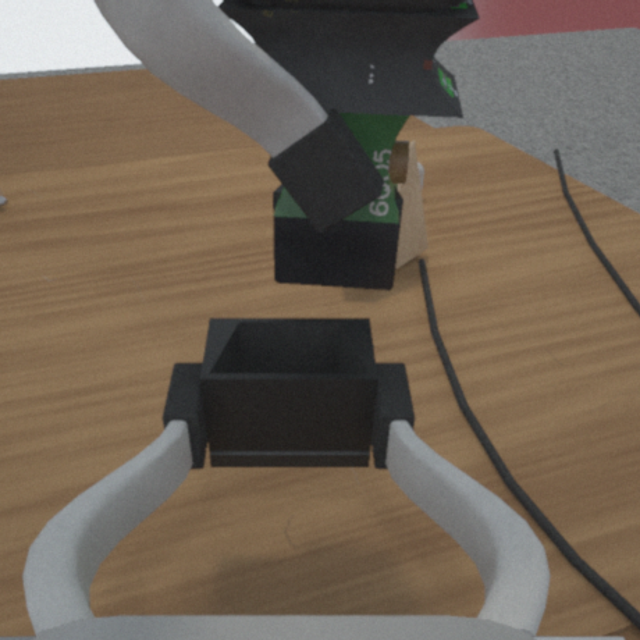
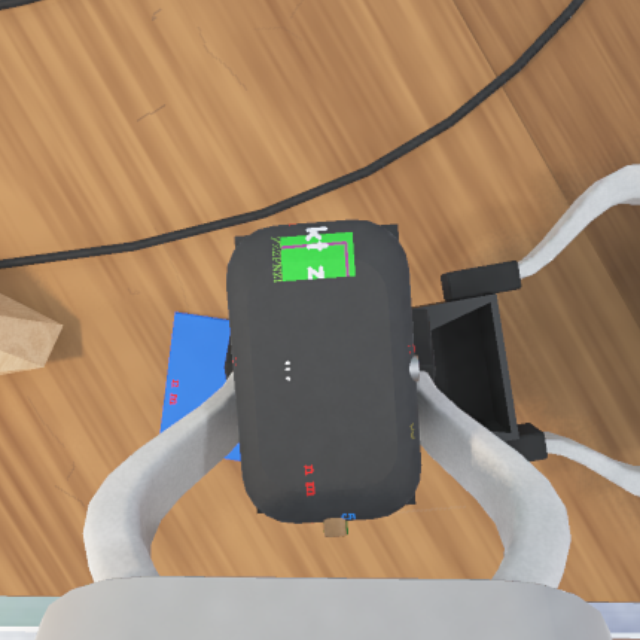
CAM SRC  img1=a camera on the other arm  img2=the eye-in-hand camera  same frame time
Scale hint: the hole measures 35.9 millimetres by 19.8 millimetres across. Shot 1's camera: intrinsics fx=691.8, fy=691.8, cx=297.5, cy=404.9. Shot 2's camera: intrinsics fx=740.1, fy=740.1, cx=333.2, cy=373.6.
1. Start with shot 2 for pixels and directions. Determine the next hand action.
Roll the held part 6° anticlockwise, as seen from its tail end. Move the held part 34.0 mm to the right and 6.2 mm toward the bottom of the picture. Then guide it straight in.
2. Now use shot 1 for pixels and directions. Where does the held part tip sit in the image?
(335, 272)
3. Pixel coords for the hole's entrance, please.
(289, 346)
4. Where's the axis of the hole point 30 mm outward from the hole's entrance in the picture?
(288, 231)
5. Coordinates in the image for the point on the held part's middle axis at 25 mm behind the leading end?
(339, 182)
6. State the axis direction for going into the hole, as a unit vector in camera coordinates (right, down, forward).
[0.00, 0.74, 0.68]
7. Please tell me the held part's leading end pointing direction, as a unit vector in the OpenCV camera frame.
[-0.01, 0.75, 0.66]
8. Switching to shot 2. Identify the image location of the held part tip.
(338, 351)
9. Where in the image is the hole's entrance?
(464, 374)
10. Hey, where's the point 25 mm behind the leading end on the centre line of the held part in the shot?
(334, 357)
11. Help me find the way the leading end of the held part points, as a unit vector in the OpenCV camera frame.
[0.04, -0.09, 1.00]
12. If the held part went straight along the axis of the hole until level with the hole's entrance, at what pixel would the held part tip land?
(338, 351)
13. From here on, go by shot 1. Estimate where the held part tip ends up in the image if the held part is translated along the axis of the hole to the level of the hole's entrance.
(335, 273)
